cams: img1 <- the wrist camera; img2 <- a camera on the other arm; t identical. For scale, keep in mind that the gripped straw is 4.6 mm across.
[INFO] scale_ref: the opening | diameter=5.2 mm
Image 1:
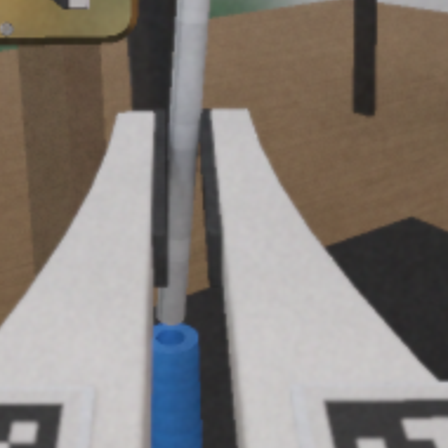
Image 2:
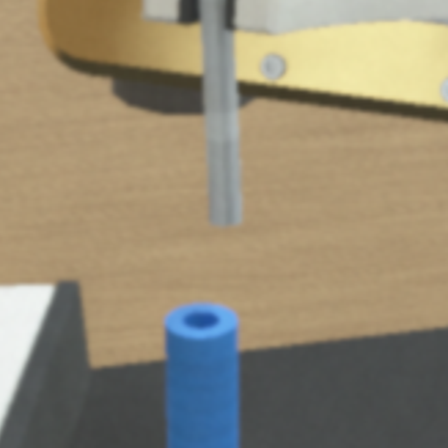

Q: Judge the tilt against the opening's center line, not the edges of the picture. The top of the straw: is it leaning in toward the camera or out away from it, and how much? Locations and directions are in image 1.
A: In toward the camera, 9 degrees
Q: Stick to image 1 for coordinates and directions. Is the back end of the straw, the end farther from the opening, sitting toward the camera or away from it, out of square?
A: Toward the camera
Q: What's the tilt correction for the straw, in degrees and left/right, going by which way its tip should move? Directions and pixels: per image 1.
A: 5° right
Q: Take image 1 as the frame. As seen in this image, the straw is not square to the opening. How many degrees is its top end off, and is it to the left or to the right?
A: 5 degrees, to the right
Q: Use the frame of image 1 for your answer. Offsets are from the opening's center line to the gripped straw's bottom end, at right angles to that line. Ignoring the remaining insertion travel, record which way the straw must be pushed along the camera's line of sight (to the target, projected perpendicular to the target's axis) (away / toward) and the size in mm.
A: Away, 10 mm
